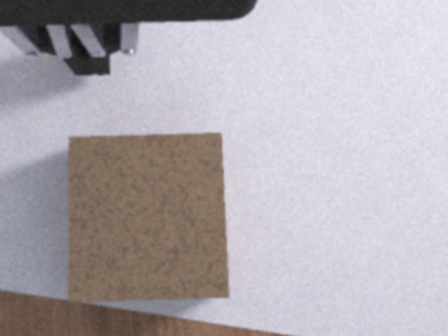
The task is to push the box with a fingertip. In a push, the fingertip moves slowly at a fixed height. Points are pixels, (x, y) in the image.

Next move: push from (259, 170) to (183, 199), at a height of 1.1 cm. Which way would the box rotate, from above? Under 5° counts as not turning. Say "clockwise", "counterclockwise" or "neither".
neither

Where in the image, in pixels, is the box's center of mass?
(148, 216)

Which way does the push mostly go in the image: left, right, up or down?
left
